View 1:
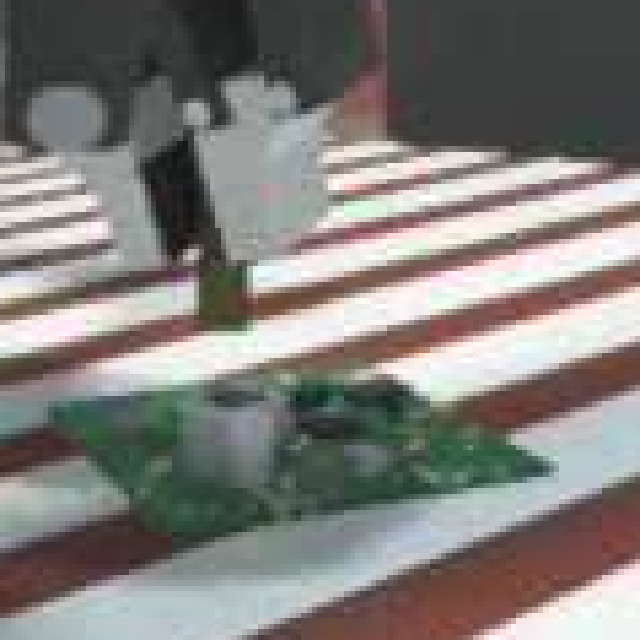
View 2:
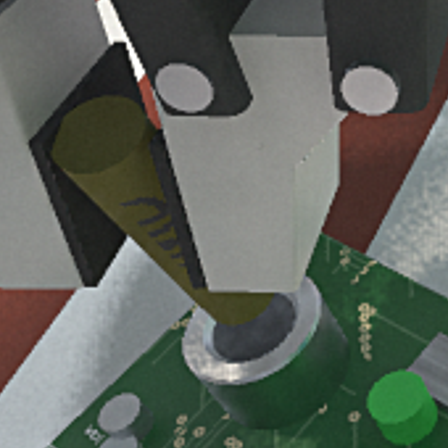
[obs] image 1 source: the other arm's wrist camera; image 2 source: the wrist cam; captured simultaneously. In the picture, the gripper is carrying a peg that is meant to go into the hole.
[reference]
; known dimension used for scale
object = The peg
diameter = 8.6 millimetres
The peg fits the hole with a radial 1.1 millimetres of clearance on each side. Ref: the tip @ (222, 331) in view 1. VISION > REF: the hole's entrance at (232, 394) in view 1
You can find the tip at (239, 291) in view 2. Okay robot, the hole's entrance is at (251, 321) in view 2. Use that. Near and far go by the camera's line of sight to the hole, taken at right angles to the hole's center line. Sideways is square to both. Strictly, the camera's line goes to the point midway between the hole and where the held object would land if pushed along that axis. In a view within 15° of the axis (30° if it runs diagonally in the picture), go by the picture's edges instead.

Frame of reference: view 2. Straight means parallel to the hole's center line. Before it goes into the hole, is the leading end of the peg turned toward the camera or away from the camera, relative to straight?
away

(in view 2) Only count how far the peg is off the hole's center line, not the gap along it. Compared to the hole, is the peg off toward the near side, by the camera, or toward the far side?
Toward the near side, 4.0 mm.
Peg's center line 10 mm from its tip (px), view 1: (223, 271)
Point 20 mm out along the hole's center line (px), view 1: (228, 275)
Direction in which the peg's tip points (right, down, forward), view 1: [-0.01, 1.00, 0.02]
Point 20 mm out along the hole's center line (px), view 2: (180, 221)
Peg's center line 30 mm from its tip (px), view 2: (115, 153)
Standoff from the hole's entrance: 9.5 mm
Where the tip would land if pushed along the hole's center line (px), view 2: (270, 336)
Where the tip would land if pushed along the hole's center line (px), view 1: (224, 387)

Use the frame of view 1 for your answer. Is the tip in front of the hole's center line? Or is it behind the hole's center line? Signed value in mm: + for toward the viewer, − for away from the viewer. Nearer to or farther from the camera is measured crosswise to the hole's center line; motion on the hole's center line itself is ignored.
-3.9

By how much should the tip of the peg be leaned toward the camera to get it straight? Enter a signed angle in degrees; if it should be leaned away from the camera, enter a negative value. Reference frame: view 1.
-11°

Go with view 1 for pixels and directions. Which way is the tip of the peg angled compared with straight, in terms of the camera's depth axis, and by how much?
Toward the camera, 11°
